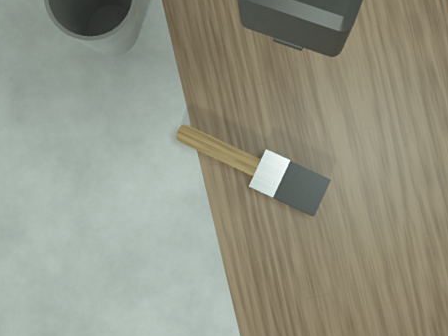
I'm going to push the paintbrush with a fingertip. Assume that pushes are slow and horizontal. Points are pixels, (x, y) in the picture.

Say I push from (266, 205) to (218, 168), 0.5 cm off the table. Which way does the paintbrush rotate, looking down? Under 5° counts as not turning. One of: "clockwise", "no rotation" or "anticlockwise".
no rotation
